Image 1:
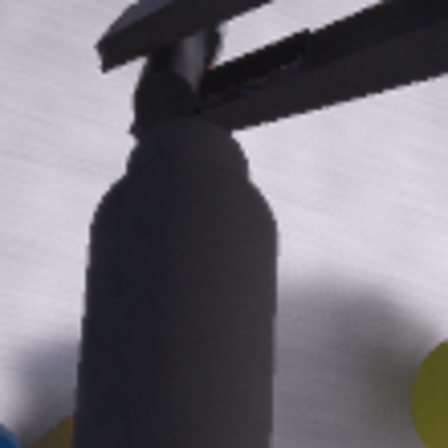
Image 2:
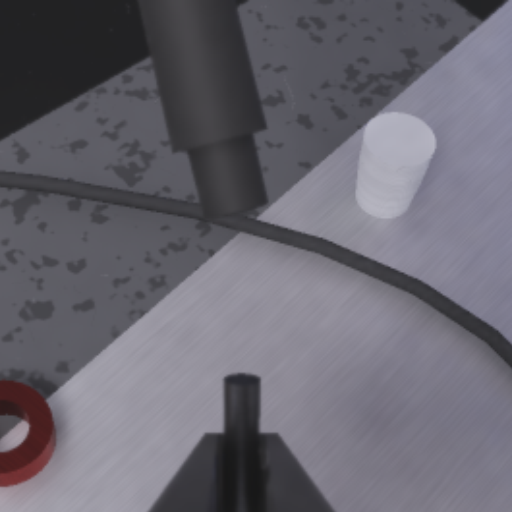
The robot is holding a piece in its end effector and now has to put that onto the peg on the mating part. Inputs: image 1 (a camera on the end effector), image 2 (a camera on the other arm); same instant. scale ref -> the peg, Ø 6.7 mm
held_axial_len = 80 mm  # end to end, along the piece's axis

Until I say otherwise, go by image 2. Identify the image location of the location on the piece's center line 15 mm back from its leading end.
(213, 114)

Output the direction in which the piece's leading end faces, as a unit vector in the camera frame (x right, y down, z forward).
[0.24, 0.92, 0.32]

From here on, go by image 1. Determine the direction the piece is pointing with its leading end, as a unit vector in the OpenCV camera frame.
[0.06, -0.70, 0.72]

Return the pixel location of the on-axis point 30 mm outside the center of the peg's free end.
(144, 179)

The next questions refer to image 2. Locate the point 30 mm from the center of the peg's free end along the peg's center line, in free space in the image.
(243, 205)

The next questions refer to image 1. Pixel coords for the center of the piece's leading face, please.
(187, 173)

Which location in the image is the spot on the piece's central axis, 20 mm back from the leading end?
(179, 306)

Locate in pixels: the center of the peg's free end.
(164, 103)

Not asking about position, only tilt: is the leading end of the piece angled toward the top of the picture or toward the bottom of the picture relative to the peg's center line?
Up

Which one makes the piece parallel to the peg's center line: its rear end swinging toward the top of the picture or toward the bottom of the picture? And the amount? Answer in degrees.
15 degrees up

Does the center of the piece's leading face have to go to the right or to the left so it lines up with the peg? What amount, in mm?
3.7 mm left

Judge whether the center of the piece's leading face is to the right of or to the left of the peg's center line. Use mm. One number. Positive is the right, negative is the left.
3.7

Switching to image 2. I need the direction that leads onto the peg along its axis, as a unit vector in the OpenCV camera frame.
[-0.01, 0.91, 0.41]

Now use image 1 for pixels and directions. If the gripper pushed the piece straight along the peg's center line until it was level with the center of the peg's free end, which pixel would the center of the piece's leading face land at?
(200, 99)

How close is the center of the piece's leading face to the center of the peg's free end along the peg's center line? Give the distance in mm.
29.6 mm

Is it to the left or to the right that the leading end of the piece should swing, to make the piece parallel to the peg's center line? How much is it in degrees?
1 degree right

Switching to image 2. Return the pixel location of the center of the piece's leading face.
(236, 211)

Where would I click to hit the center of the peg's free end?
(242, 379)

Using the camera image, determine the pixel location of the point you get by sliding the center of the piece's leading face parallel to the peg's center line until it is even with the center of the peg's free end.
(235, 386)

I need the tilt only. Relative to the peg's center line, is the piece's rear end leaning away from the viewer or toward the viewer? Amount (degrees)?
5 degrees away
